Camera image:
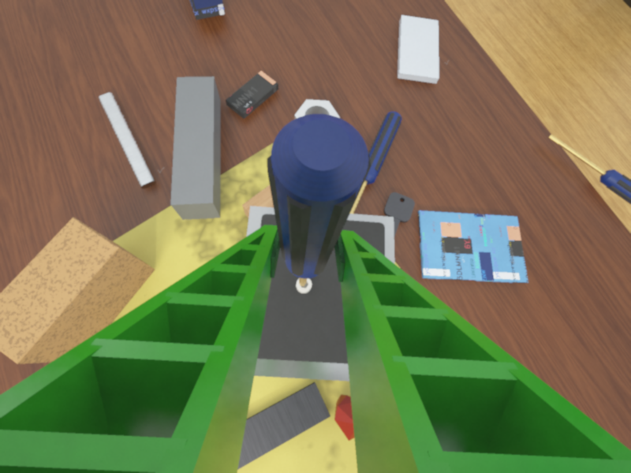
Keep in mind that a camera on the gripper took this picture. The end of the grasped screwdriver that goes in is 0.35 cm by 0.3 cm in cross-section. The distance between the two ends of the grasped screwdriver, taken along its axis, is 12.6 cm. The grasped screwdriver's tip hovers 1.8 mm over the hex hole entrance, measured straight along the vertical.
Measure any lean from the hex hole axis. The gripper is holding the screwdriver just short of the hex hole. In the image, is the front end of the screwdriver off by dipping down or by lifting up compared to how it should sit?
up
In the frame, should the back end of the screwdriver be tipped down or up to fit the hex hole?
up
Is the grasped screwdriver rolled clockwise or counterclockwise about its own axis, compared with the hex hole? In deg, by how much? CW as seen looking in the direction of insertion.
Can't tell exactly from this view: probably between 26 degrees clockwise and 8 degrees counterclockwise. I'd look again from closer, or from another side.
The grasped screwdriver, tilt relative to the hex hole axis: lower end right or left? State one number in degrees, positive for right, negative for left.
1
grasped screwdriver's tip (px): x=302, y=283
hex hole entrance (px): x=304, y=284
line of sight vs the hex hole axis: 11 degrees
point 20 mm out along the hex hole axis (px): x=306, y=275
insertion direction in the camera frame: [-0.07, 0.32, 0.95]
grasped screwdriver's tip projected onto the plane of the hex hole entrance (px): x=302, y=283
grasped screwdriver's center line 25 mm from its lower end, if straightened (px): x=304, y=272
